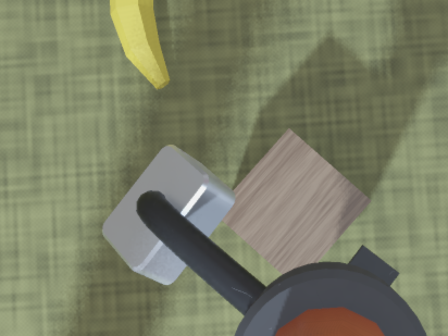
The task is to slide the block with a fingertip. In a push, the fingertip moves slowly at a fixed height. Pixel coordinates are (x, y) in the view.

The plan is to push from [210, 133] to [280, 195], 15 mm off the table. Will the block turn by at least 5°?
No
